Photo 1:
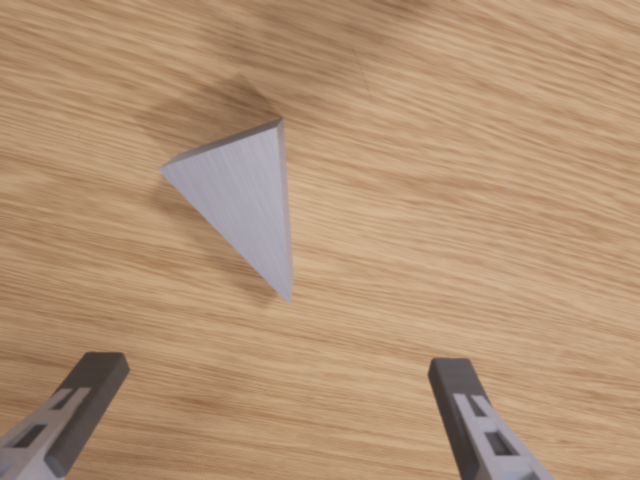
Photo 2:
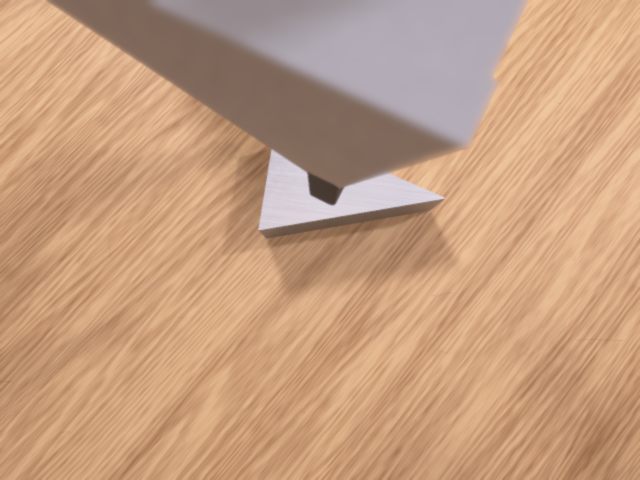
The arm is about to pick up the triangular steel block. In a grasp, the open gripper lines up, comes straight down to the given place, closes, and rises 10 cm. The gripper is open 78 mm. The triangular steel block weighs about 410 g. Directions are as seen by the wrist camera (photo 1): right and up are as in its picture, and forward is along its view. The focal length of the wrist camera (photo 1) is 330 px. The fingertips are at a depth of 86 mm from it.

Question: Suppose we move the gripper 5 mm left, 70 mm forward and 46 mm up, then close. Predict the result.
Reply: It's held firmly, and lifts cleanly.
